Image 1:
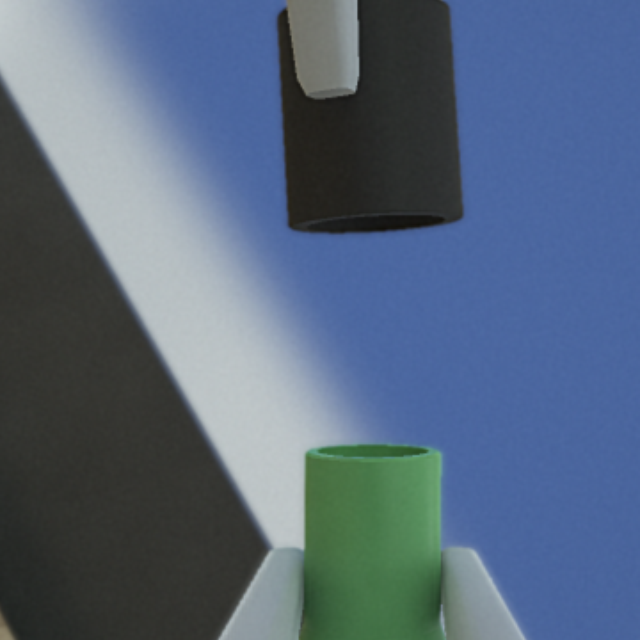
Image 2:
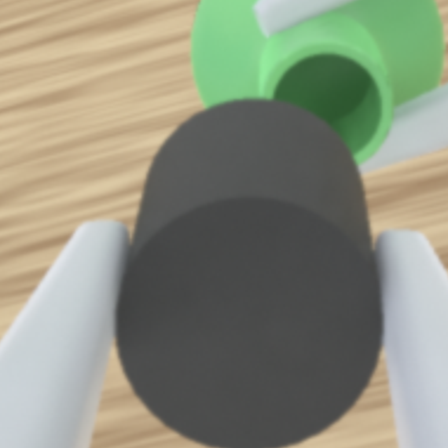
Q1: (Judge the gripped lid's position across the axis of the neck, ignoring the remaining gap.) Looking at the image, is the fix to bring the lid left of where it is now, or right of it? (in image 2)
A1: The fix is to bring it right.

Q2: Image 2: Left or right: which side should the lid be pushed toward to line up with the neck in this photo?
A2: right

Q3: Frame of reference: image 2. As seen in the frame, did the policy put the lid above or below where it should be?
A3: Below

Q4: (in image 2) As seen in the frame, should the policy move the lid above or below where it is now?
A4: Above

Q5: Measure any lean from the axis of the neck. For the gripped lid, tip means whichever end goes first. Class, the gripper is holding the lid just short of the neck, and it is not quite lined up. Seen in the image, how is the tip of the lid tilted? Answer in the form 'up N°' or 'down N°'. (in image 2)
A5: up 4°

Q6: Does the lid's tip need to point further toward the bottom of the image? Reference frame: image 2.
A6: Yes
